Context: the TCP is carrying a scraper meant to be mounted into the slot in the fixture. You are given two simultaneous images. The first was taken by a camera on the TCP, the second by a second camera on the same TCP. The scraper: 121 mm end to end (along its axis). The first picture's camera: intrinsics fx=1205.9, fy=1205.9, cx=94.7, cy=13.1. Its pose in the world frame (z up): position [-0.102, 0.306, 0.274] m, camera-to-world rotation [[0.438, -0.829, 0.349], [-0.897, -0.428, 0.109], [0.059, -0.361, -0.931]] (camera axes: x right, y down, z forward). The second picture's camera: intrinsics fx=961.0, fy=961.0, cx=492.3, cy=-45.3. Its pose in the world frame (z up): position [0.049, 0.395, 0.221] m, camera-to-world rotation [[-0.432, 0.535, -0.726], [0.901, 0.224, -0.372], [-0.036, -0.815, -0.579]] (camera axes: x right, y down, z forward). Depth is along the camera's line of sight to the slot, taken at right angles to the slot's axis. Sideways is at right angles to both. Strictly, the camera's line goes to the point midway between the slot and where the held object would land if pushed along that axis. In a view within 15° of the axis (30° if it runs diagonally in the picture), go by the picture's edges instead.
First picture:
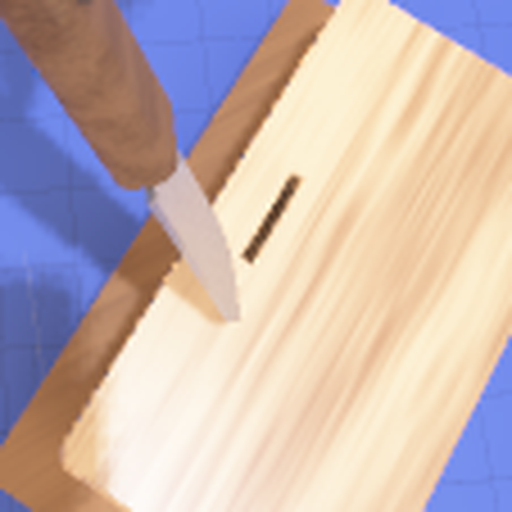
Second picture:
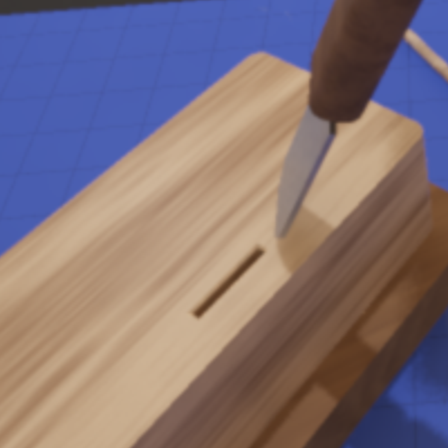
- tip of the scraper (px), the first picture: (235, 289)
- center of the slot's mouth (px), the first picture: (272, 216)
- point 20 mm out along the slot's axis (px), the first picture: (295, 193)
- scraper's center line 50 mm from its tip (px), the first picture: (157, 164)
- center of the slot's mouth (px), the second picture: (229, 280)
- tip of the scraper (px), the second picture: (277, 212)
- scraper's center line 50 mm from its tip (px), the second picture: (328, 103)
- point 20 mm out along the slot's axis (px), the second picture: (209, 219)
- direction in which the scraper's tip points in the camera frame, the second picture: [-0.35, 0.60, 0.72]
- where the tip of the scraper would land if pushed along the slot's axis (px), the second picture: (280, 224)
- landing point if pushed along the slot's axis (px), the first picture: (231, 293)

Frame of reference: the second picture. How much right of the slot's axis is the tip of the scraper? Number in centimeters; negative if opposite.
1.36

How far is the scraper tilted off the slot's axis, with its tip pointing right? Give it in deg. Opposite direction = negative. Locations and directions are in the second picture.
-15

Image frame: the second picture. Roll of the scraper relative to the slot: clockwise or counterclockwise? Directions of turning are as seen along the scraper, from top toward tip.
counterclockwise

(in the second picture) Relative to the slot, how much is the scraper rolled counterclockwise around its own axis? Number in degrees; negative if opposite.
39

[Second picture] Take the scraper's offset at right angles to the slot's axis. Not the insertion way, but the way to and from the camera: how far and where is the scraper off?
10.0 mm too far from the camera

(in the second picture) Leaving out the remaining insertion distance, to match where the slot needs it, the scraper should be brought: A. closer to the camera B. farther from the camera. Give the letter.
A

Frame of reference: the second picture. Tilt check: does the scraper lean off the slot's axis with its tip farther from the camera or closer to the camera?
farther

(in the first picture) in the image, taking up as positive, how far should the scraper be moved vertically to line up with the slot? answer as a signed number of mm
+14.5 mm
